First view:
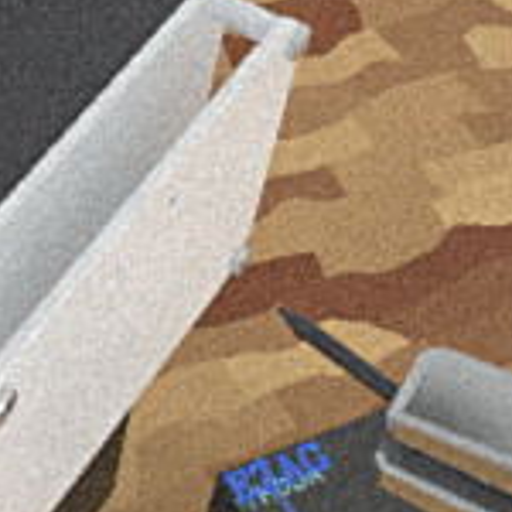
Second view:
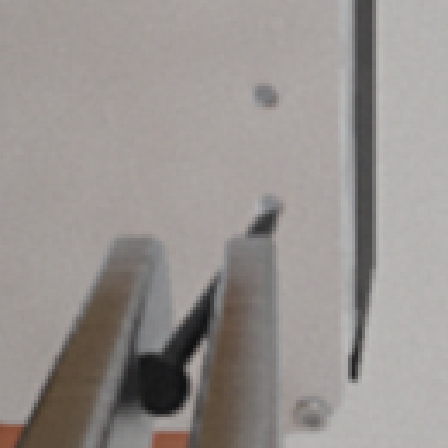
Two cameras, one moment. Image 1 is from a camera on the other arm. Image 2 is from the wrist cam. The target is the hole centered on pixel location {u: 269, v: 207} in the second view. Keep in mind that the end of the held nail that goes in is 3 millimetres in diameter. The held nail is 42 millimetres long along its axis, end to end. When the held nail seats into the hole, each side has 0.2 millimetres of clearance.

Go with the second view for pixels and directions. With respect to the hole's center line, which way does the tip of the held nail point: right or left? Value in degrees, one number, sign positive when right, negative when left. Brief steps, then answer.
Tip at [275, 209]
30 mm back along its center line: [195, 328]
If it were straight, that would be at [234, 349]
The difference has a component of 43.7 px left
At about 9.82 px/mm, that's 43.7 / 9.82 = 4.5 mm
Its rear end leans asin(4.5 / 30) = 9° that way, so its tip points right
Final answer: 9

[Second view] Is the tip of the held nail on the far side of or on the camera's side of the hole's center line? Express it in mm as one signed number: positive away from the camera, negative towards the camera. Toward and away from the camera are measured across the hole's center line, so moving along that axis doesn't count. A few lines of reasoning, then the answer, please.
The second view: tip at [275, 209], hole at [269, 207]
The first view: tip at [276, 307], hole at [174, 201]
Let g be the gap along the axis, d the offset away from the second view's camera, and s the offset to the right in the second view
s ≈ 0.9 mm
In the second view it looks 0.0 mm out along the axis: 0.5 g + 0.87 d = 0.0
In the first view it looks 19.7 mm out along the axis: 0.97 g + 0.2 d - 0.13 s = 19.7
Solving: g = 23.2 mm, d = -13.3 mm
Final answer: -13.3

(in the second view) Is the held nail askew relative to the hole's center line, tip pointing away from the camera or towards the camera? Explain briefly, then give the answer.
Tip at [275, 209]
30 mm back along its center line: [195, 328]
If it were straight, that would be at [234, 349]
The difference has a component of 7.9 px towards the camera
At about 7.89 px/mm, that's 7.9 / 7.89 = 1.0 mm
Its rear end leans asin(1.0 / 30) = 2° that way, so its tip points away from the camera
Final answer: Away
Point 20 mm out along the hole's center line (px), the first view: [290, 262]
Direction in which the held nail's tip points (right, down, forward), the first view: [-0.76, -0.59, 0.27]
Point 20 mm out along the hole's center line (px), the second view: [247, 280]
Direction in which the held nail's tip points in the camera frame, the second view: [0.20, -0.45, 0.87]
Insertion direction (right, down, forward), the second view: [0.07, -0.52, 0.85]
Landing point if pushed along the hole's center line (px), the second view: [299, 129]
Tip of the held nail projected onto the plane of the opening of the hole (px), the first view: [136, 232]
